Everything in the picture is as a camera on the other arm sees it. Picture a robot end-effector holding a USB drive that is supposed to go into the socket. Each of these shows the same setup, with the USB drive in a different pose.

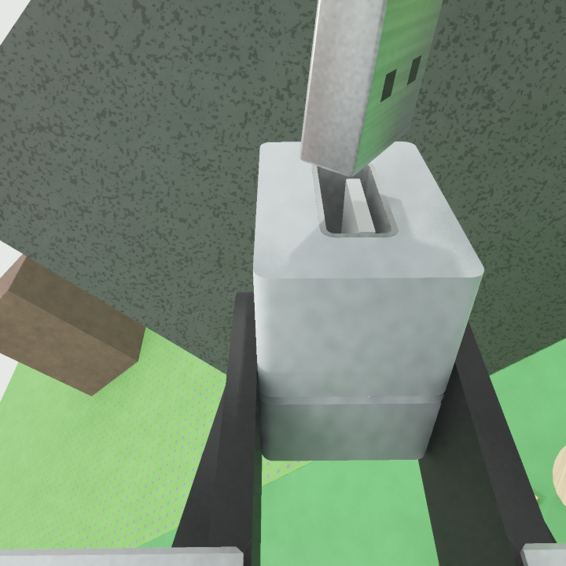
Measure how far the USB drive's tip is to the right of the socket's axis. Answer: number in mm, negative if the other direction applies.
0.2

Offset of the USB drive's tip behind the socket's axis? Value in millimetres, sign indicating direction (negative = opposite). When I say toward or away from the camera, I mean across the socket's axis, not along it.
-1.5

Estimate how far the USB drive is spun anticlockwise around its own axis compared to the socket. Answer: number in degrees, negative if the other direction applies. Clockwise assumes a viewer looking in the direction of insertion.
-32
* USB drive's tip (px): (358, 144)

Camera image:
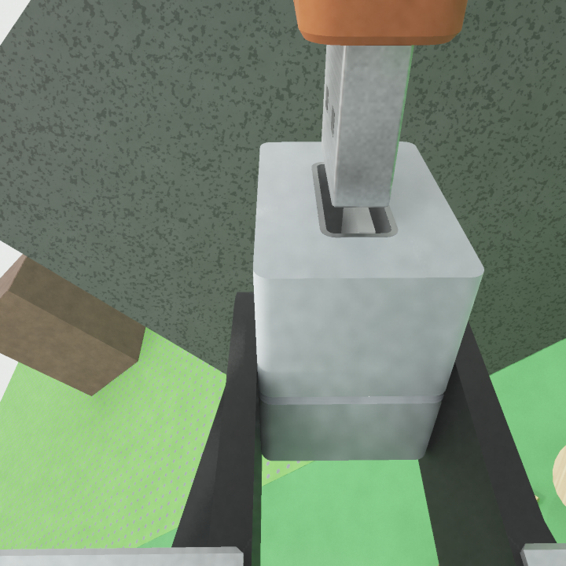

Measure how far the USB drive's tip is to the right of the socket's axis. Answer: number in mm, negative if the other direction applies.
-0.1

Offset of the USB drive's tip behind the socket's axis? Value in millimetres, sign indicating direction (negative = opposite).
0.4

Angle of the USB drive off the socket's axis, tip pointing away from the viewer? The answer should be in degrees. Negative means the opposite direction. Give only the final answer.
0

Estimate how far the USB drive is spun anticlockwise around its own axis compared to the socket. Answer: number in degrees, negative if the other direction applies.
0
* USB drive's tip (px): (351, 174)

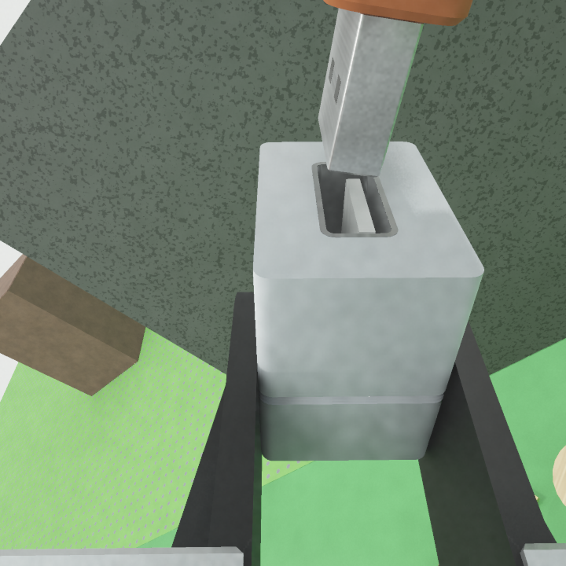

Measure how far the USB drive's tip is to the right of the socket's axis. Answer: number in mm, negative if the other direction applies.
-0.8

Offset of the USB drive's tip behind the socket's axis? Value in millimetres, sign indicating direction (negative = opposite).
4.2

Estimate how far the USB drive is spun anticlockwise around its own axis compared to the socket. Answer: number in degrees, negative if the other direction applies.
0
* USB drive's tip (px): (345, 146)

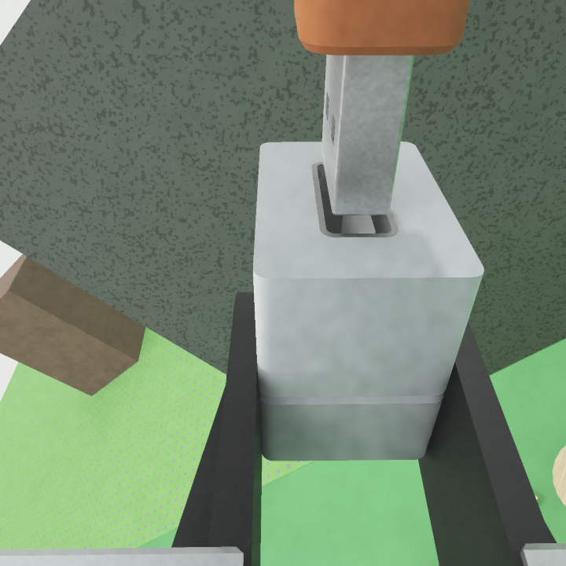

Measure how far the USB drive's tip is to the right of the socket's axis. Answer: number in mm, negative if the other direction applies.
0.0

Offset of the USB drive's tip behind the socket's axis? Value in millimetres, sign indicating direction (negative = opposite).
0.0

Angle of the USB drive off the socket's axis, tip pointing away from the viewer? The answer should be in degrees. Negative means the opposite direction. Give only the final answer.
0

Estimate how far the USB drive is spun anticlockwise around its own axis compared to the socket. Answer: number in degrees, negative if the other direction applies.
0
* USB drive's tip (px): (351, 181)

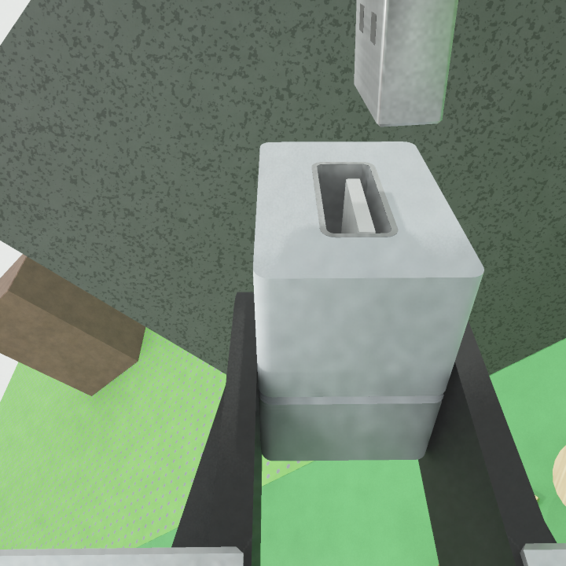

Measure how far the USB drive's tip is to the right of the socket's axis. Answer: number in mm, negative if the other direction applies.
2.6

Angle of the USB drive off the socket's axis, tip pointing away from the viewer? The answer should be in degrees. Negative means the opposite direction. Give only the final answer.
-3

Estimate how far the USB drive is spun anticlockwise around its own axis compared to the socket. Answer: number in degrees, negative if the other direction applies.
0
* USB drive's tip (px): (392, 102)

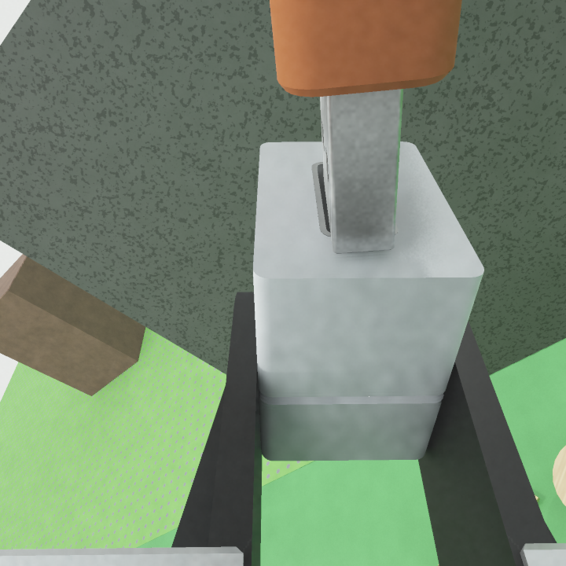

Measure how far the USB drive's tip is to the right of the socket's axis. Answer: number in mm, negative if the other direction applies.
0.5

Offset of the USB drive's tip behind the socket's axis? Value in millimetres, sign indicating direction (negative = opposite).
-3.6

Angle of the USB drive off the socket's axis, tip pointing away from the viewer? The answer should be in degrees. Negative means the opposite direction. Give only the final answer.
1

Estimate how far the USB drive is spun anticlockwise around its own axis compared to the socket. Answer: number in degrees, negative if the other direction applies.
-1
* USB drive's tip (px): (355, 212)

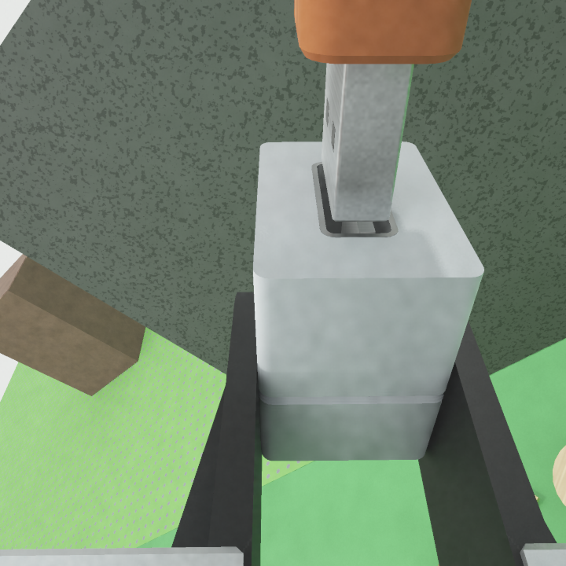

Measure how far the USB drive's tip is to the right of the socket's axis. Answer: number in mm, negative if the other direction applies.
0.0

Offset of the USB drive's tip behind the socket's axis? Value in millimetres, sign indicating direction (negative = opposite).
-0.2

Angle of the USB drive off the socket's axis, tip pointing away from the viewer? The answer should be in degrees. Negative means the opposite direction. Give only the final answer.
0

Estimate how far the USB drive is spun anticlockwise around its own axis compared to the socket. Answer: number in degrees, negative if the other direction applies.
0
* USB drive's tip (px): (351, 187)

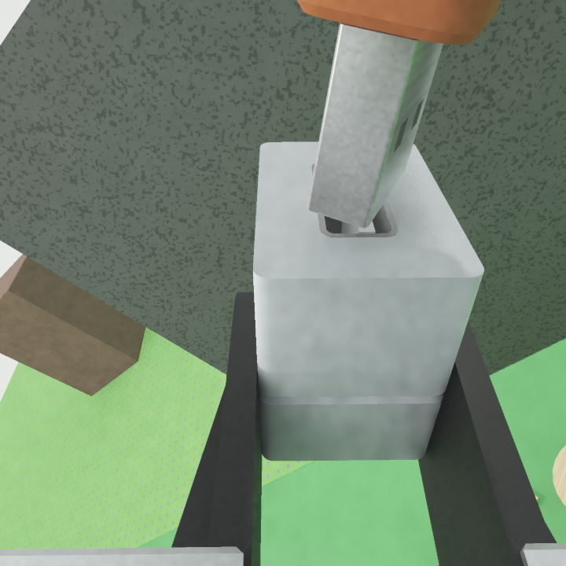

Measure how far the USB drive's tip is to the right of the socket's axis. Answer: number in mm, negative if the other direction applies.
0.8

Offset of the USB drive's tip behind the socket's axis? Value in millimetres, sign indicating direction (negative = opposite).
-4.8

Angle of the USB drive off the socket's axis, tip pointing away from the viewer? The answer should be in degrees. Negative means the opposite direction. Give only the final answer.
-2

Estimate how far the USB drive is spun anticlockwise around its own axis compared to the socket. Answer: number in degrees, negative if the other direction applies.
-25
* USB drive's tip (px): (360, 188)
